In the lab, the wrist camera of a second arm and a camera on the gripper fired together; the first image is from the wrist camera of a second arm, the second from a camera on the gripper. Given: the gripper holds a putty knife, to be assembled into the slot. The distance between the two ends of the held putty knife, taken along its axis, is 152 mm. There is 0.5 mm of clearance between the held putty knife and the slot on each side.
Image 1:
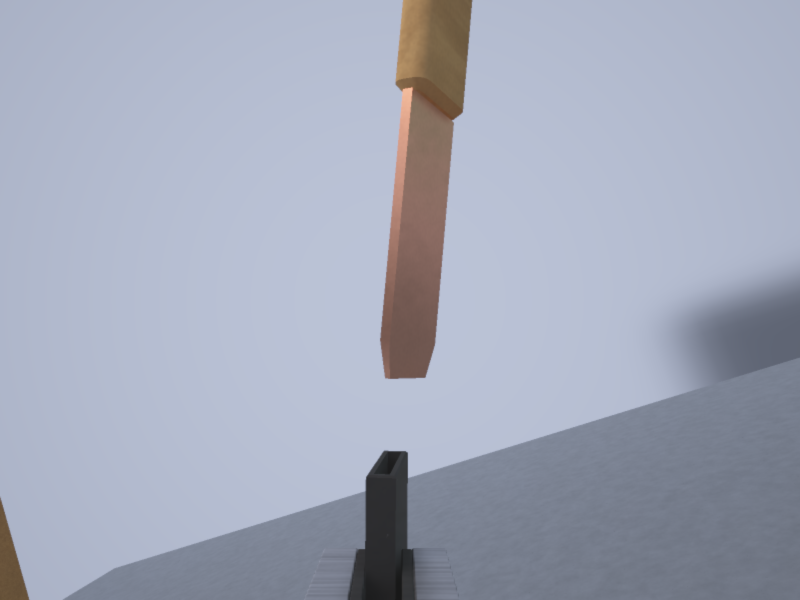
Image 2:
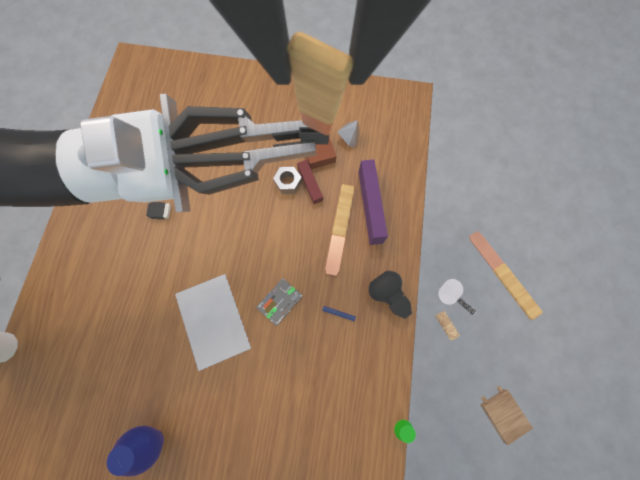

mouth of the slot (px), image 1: [388, 462]
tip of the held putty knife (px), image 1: [406, 378]
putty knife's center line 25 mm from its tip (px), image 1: [415, 267]
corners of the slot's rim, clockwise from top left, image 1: [387, 451], [401, 451], [389, 474], [373, 473]
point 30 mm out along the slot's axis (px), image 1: [389, 325]
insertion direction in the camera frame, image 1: [-0.01, 1.00, -0.05]
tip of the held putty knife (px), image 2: [315, 129]
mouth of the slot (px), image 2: [314, 130]
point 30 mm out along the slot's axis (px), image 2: [313, 120]
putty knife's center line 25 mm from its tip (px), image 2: [316, 123]
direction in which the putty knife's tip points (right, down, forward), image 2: [-0.02, -0.15, 0.99]
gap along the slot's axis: 18.3 mm
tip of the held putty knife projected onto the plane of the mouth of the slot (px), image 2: [316, 135]
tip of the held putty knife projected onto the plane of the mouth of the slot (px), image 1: [405, 460]
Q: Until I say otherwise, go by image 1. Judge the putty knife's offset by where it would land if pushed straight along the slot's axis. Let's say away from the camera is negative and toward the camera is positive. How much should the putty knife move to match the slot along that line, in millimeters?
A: +1.2 mm
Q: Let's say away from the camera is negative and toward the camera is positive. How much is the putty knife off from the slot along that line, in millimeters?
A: -1.2 mm
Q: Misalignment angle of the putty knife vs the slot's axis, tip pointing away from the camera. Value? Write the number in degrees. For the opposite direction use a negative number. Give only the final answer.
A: -1
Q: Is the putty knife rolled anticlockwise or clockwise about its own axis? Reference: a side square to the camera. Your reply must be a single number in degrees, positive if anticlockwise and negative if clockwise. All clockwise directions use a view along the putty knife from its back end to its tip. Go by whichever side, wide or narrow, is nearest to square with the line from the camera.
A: -29
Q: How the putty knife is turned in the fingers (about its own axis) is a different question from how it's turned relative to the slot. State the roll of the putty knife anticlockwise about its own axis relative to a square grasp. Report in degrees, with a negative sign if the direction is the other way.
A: -24
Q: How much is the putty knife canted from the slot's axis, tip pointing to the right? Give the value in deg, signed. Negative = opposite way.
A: -5
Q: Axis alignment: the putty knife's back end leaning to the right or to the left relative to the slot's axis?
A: right
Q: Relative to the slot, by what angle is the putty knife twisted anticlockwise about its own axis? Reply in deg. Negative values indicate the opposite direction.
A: -24
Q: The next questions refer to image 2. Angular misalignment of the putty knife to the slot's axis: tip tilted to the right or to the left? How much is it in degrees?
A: 1° left
